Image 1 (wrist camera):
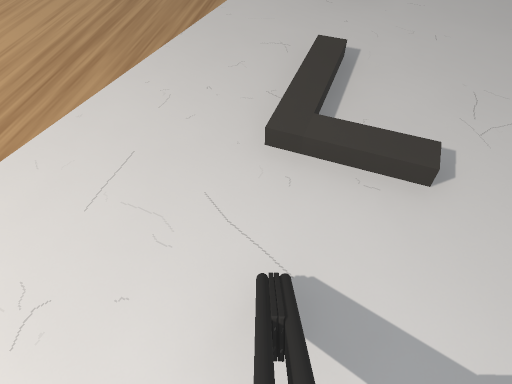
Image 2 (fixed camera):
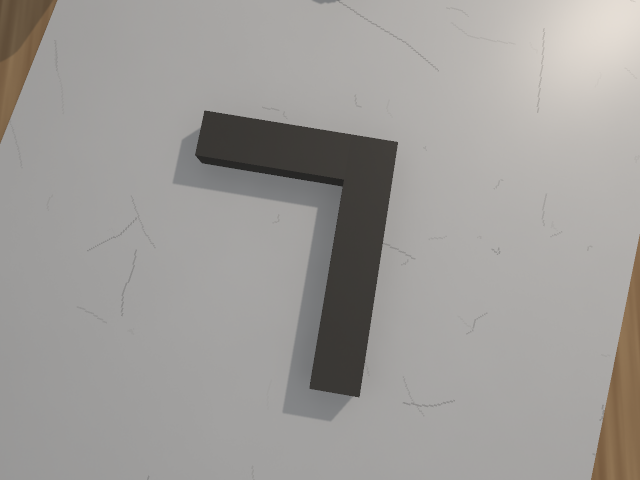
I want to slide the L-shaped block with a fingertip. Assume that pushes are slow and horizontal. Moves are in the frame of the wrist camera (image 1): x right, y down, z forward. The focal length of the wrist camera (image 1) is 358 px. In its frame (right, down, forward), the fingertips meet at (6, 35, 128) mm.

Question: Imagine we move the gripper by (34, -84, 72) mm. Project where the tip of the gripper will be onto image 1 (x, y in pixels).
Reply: (329, 104)

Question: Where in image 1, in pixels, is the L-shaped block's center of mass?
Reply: (330, 106)

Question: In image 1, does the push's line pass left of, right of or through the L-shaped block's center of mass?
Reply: Through it

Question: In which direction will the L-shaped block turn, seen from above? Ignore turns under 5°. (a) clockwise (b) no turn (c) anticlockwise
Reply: b
